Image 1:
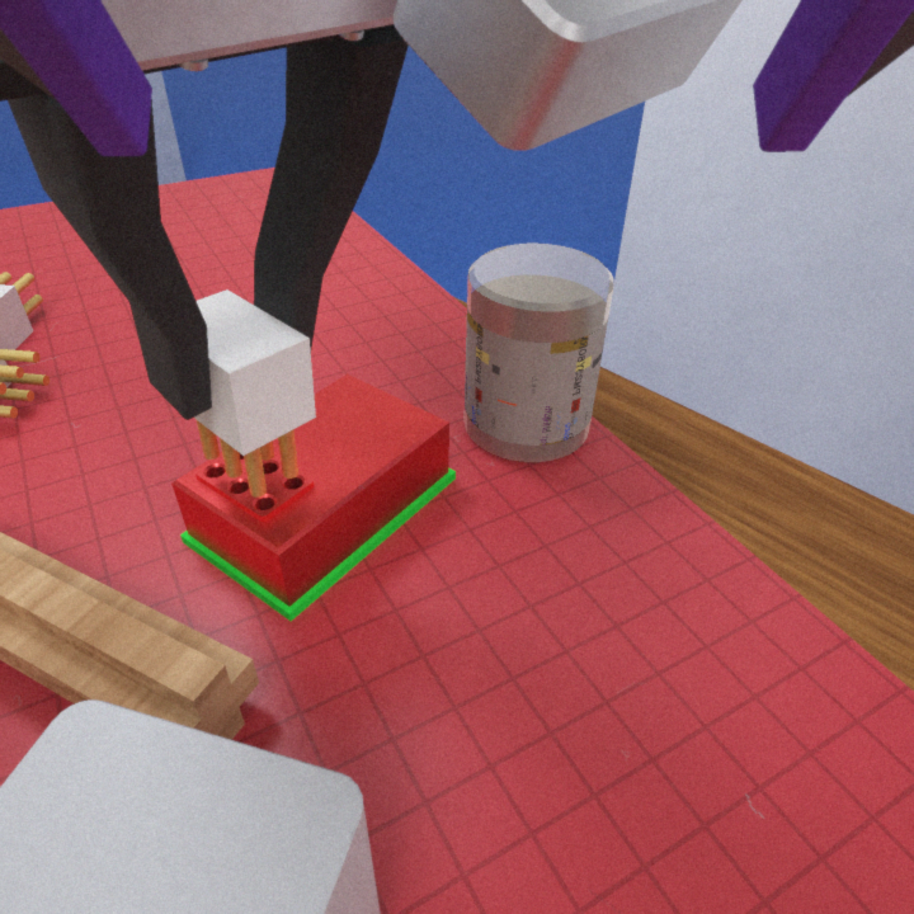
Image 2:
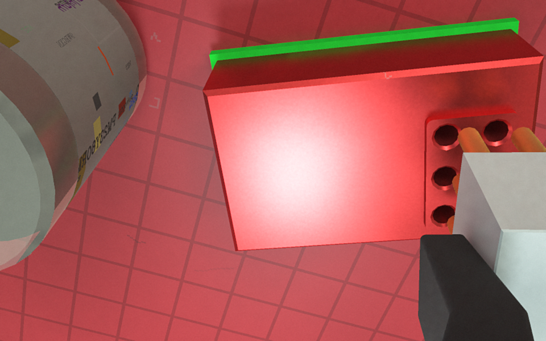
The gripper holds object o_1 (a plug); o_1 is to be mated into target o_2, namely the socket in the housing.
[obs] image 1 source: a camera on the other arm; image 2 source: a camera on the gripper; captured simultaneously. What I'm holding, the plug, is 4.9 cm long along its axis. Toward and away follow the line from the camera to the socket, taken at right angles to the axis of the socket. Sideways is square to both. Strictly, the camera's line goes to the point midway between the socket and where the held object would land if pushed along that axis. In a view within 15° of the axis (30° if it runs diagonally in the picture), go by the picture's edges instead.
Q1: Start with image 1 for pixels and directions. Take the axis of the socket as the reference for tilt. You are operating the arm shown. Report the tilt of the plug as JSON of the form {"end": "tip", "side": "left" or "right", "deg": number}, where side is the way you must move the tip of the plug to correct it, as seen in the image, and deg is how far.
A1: {"end": "tip", "side": "right", "deg": 2}

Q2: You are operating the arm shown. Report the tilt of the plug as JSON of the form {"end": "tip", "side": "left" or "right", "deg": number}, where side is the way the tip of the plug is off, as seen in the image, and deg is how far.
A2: {"end": "tip", "side": "left", "deg": 2}

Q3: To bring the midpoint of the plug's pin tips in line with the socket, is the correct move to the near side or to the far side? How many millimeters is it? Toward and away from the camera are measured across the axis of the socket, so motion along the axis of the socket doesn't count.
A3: Far side, 3.8 mm

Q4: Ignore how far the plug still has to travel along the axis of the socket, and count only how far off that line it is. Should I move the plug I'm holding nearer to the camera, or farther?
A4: I should move it farther.

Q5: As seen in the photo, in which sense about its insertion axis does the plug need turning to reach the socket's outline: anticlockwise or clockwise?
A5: anticlockwise

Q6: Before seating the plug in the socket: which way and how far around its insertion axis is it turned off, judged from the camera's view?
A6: clockwise 5°
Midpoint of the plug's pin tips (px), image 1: (250, 464)
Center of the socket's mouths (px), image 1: (253, 476)
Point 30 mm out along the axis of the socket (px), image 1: (237, 400)
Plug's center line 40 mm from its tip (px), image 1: (232, 354)
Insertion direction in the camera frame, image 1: [-0.02, 0.77, 0.64]
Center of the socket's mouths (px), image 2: (469, 176)
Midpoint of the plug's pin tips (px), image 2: (487, 181)
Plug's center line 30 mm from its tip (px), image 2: (527, 256)
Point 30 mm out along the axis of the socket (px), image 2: (505, 247)
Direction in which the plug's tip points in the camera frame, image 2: [0.09, -0.47, 0.88]
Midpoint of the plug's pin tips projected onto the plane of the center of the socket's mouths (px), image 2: (478, 165)
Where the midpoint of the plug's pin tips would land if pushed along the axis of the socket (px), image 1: (255, 483)
